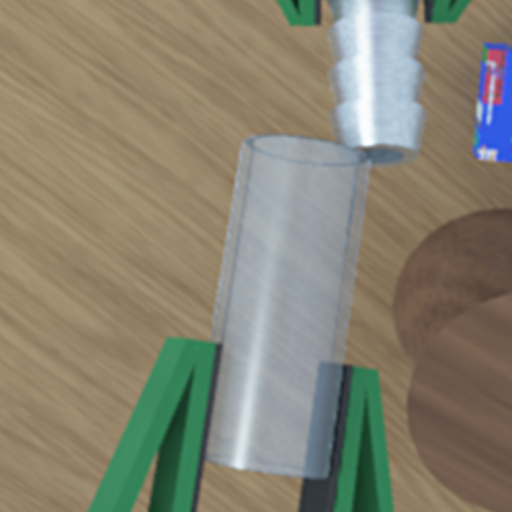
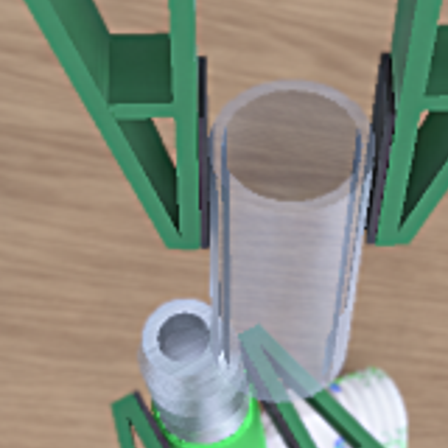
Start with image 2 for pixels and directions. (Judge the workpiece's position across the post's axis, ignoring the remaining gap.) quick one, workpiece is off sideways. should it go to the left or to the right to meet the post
to the left
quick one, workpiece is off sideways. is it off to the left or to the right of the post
to the right
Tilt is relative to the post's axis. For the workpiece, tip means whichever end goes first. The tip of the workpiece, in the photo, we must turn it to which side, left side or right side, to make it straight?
right
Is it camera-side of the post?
Yes.
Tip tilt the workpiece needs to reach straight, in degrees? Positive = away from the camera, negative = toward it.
+8°
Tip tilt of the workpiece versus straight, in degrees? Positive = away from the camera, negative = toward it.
-8°
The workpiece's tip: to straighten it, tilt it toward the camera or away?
Away, by 8°.
